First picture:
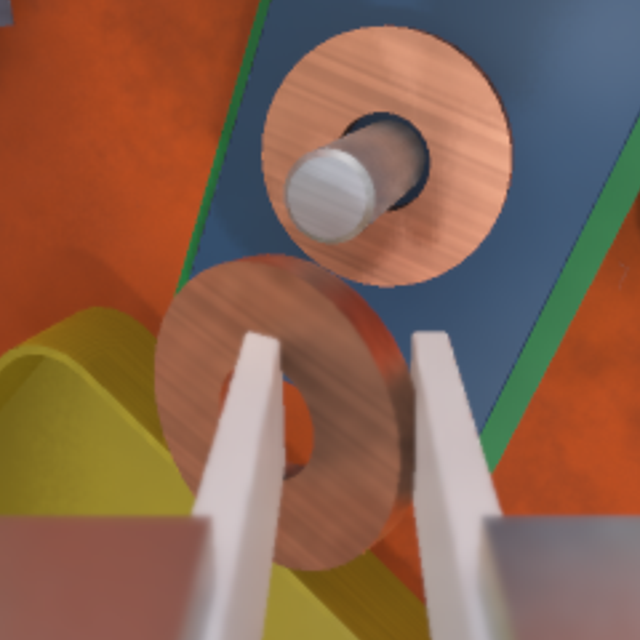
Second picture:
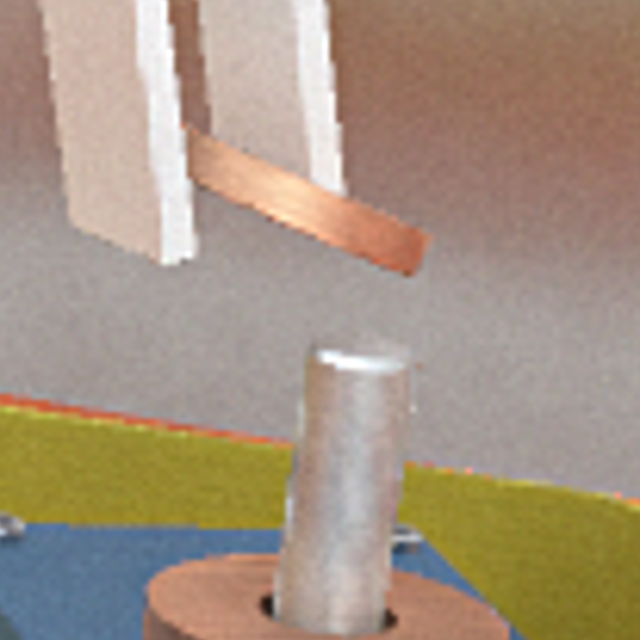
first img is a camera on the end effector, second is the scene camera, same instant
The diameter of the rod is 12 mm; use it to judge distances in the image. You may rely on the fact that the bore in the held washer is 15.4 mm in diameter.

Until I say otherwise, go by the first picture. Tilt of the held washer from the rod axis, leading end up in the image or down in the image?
down
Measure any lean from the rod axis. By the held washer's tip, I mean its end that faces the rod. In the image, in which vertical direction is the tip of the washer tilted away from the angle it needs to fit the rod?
Down
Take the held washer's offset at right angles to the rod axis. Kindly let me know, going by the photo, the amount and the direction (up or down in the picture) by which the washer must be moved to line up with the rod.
Up, 25.3 mm
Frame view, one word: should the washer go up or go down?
up
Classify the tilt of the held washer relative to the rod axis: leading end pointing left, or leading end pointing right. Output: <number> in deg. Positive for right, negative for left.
21
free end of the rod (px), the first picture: (326, 198)
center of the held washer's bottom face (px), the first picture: (291, 408)
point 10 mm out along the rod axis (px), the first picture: (302, 214)
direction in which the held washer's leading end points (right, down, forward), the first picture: [0.60, -0.27, 0.76]
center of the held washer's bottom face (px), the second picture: (249, 205)
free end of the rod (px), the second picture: (363, 347)
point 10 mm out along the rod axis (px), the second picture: (375, 258)
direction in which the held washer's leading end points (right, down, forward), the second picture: [-0.41, 0.90, 0.14]
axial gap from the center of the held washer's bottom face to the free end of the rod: 9.1 mm
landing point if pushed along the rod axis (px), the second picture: (239, 283)
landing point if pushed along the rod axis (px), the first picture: (312, 382)
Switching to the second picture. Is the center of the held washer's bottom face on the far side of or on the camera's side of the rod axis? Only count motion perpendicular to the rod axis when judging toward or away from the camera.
far side
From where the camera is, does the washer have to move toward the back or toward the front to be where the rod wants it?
front
